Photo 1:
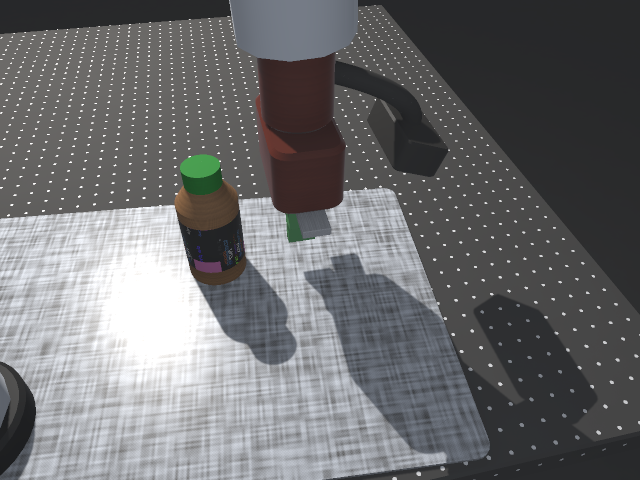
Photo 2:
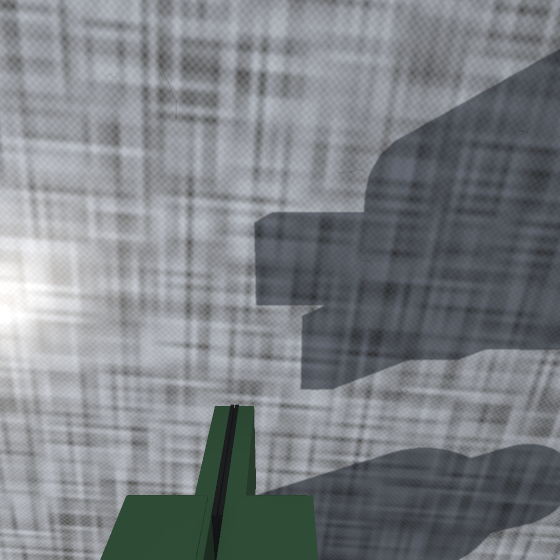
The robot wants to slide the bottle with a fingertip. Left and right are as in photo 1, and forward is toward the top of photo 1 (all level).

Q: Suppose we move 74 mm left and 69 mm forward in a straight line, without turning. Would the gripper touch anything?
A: Yes.
